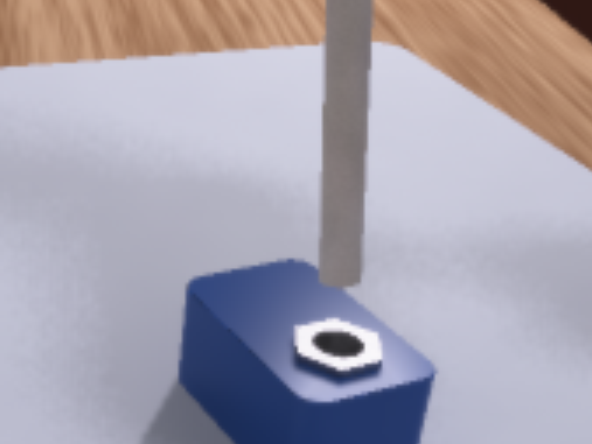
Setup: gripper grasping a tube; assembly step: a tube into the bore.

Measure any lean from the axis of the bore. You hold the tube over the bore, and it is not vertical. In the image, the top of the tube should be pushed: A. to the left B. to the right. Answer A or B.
B

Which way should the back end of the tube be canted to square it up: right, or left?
It should be canted right.

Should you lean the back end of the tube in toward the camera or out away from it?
toward

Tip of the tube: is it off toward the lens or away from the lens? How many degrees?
Toward the lens, 4°

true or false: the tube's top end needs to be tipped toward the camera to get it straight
true

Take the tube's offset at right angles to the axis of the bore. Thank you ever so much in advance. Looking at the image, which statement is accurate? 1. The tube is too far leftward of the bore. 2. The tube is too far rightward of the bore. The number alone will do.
1
